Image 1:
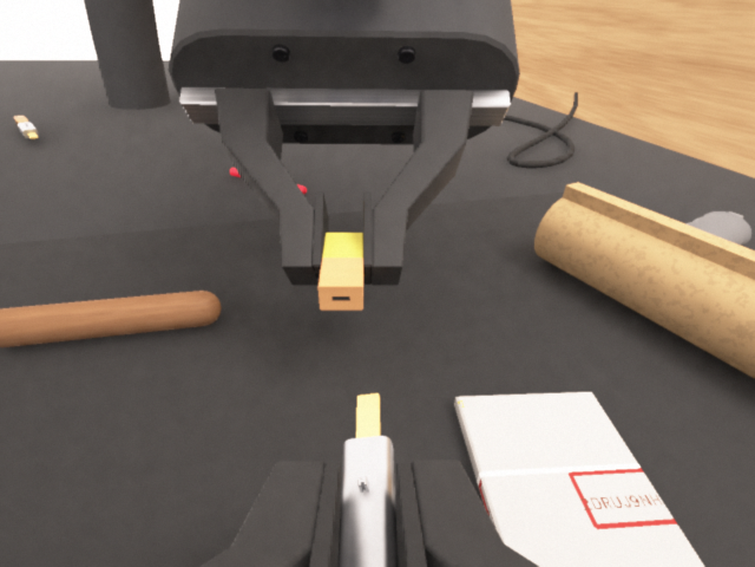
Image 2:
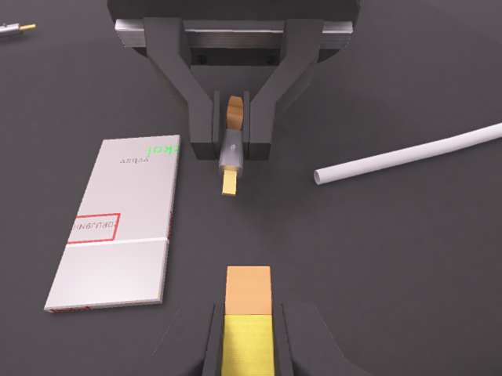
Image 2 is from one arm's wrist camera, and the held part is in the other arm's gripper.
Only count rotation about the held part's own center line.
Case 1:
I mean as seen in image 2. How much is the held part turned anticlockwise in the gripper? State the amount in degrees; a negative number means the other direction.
-10
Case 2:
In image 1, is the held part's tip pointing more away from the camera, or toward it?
Away
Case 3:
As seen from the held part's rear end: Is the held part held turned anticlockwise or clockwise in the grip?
Anticlockwise
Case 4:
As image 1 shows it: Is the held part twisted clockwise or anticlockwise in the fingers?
Anticlockwise
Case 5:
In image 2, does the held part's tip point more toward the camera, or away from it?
Toward
